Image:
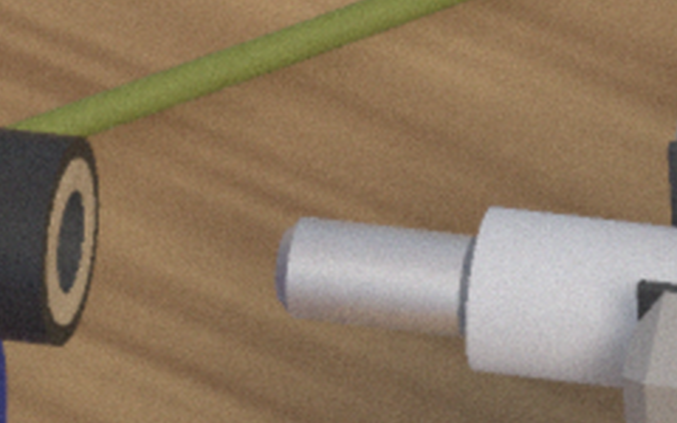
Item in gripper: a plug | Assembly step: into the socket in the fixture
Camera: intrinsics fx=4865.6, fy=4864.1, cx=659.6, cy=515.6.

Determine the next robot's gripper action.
It's lined up and straight, so guide it straight in.
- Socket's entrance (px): (70,241)
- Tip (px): (283,265)
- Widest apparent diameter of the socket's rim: 105 px
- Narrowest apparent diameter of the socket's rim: 27 px
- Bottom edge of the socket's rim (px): (64,294)
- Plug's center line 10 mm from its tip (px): (465,286)
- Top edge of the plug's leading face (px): (287,230)
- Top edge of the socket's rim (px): (76,189)
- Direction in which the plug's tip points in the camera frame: [-0.98, -0.12, 0.13]
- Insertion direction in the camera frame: [-0.98, -0.12, 0.13]
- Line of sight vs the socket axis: 75.1°
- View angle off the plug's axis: 77.6°
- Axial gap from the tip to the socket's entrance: 11.9 mm
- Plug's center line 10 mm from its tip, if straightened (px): (465,285)
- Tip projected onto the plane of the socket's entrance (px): (70,241)
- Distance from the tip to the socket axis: 0.1 mm
